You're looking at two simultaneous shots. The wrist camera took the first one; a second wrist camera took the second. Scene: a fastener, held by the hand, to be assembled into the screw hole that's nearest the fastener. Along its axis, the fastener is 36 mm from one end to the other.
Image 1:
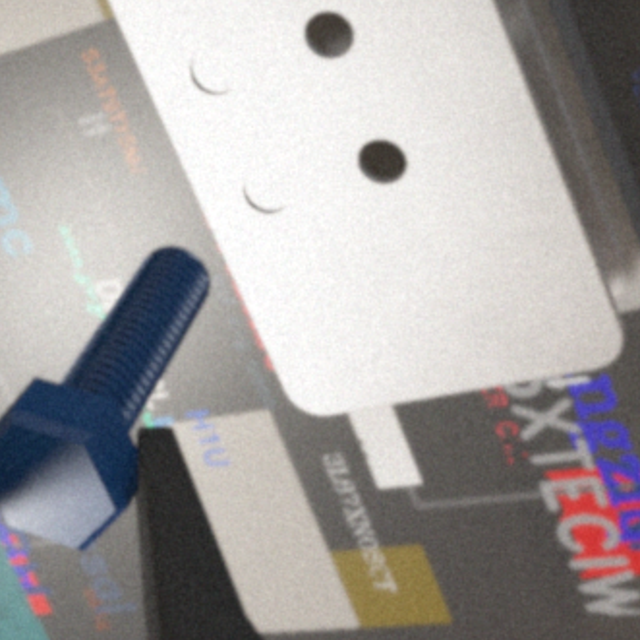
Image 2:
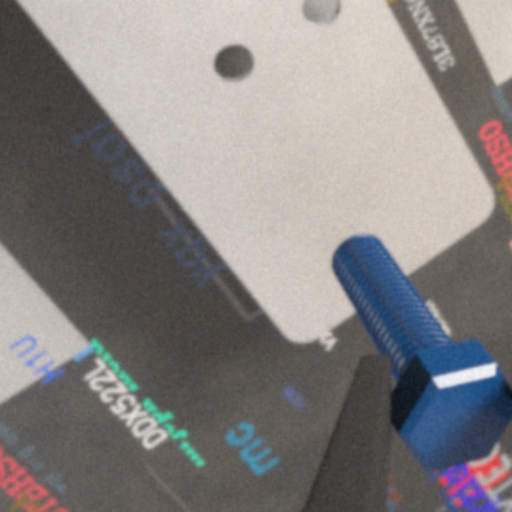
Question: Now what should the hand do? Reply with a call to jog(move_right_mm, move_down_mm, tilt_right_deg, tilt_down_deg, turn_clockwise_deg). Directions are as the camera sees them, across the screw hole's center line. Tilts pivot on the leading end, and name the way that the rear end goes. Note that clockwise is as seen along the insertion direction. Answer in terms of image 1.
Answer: jog(-0.1, 0.1, 0, 0, 0)
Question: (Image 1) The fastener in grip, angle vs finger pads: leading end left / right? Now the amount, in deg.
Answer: Right, 23°
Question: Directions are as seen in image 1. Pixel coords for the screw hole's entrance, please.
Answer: (328,35)
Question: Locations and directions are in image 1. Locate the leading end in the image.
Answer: (176,276)
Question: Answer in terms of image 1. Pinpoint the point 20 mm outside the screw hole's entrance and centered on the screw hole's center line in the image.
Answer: (301,78)
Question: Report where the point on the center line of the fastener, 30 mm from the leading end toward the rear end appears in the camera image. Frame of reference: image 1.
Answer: (71,444)
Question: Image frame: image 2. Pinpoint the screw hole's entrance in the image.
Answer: (234,63)
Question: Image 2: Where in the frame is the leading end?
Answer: (357,257)
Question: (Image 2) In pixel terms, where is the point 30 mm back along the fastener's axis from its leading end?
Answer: (443,390)
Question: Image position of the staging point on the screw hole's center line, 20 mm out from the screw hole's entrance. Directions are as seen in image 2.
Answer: (256,98)
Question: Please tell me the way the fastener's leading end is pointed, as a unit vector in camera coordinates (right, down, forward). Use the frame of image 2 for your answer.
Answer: [-0.40, -0.35, 0.85]
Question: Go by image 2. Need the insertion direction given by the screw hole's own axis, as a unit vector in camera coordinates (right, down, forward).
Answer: [-0.40, -0.35, 0.85]
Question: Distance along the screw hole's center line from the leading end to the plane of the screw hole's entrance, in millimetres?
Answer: 81 mm
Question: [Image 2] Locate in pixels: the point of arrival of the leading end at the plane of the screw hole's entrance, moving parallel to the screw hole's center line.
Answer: (233,63)
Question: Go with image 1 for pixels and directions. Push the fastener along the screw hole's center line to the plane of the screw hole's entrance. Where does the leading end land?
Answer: (329,35)
